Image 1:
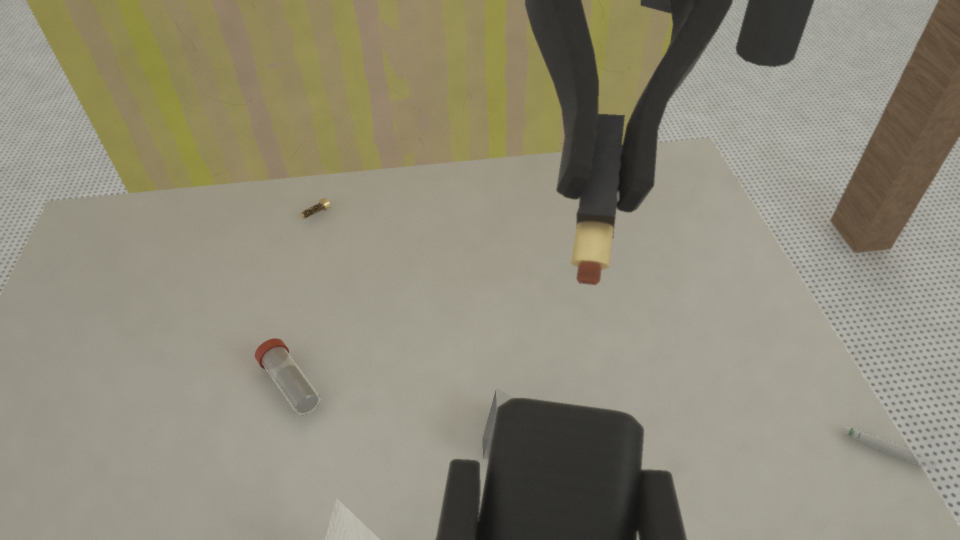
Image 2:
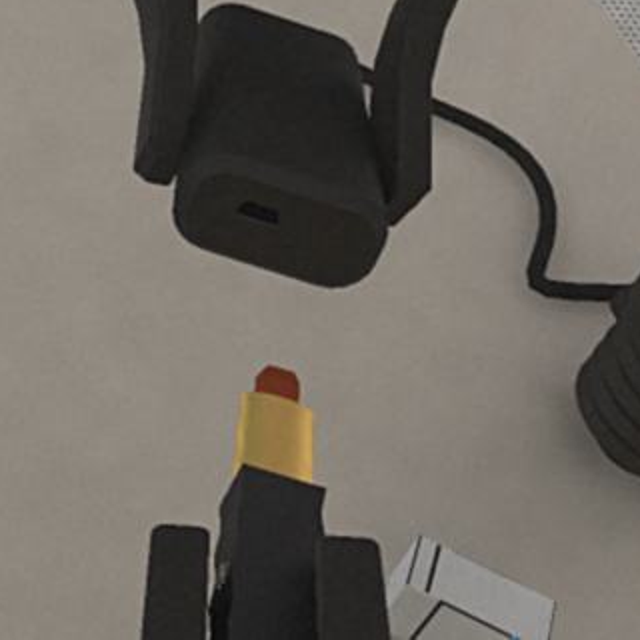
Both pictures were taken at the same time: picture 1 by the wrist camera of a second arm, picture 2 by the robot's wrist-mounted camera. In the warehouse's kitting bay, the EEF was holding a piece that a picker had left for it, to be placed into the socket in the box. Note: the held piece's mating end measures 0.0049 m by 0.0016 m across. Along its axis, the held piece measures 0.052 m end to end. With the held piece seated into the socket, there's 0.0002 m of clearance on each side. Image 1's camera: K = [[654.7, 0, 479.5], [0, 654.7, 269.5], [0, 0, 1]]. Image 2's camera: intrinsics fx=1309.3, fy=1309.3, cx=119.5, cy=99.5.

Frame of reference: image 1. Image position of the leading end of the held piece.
[587, 282]

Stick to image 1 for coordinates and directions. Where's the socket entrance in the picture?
[587, 413]

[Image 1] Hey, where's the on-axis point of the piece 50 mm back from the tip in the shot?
[608, 127]

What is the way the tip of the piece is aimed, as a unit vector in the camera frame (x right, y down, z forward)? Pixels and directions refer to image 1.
[-0.20, 0.77, -0.61]

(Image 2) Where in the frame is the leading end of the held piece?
[280, 371]

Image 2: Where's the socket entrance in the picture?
[259, 213]

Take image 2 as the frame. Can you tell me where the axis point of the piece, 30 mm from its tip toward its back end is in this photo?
[262, 632]

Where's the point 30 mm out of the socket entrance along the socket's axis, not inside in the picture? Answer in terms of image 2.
[260, 361]

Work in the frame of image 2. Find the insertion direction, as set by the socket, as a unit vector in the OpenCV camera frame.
[0.09, -0.43, 0.90]

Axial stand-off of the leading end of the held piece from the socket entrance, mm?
27.7 mm

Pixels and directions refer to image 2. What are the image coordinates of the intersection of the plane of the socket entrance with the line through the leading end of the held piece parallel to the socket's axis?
[275, 234]

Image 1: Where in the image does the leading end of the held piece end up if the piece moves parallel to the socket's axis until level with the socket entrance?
[572, 414]

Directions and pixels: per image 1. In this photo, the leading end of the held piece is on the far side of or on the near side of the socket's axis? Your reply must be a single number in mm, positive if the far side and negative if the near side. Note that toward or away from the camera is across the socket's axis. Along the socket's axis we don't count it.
2.1

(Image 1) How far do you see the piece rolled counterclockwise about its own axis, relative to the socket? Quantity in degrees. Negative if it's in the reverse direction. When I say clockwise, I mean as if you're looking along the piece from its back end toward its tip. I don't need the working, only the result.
1

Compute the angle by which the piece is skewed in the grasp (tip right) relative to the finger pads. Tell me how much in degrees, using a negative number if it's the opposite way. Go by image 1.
-3

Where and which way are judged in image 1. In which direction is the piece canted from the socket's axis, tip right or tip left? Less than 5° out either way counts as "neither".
neither

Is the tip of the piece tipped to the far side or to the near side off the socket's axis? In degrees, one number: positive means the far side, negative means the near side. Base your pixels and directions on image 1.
-11

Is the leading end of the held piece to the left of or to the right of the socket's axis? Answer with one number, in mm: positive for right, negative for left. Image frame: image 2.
2.0

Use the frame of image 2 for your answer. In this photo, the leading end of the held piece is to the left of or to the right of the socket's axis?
right
